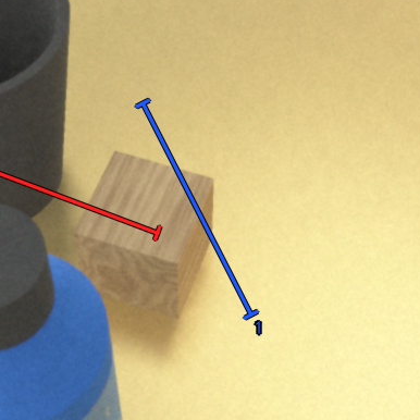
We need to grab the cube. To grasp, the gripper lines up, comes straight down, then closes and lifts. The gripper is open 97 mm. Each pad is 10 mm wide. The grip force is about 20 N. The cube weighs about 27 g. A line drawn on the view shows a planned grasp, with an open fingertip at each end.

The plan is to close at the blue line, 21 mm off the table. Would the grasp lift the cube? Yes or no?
No
